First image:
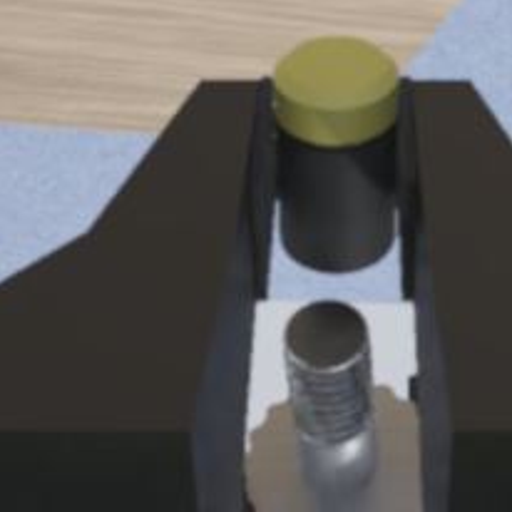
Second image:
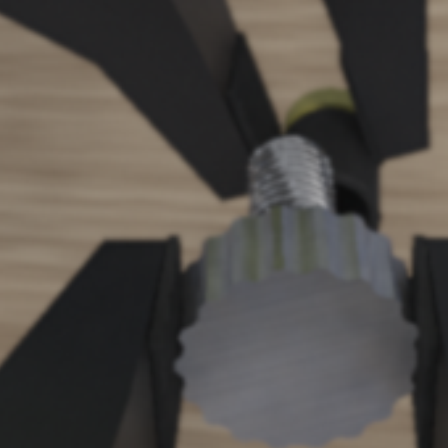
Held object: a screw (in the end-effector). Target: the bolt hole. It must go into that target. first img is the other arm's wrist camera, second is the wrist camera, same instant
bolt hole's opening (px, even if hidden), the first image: (337, 235)
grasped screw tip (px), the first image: (325, 332)
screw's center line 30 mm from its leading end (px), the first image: (343, 496)
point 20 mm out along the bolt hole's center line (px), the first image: (338, 360)
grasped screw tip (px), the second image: (289, 168)
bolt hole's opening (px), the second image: (327, 219)
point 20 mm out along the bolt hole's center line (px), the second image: (322, 321)
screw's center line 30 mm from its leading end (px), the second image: (298, 345)
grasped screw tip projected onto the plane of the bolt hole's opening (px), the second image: (291, 151)
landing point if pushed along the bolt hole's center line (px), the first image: (324, 303)
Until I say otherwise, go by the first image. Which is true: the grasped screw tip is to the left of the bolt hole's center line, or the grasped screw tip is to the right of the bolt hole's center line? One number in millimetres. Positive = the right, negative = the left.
-2
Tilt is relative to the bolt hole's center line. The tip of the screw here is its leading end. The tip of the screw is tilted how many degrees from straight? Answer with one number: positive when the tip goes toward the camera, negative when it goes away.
+5°
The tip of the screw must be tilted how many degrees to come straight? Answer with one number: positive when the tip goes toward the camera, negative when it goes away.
-5°
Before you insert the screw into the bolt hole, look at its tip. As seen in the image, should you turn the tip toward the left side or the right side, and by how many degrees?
The right side, 4 degrees
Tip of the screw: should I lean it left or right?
Right.
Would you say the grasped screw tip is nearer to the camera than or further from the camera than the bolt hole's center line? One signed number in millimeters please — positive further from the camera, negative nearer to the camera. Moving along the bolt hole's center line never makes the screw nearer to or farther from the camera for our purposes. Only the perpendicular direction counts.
-11
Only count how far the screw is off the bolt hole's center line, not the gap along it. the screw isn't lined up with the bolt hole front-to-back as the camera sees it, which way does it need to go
back, away from the camera
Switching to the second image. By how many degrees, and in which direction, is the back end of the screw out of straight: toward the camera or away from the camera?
3°, away from the camera
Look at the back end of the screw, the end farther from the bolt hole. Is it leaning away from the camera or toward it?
Away
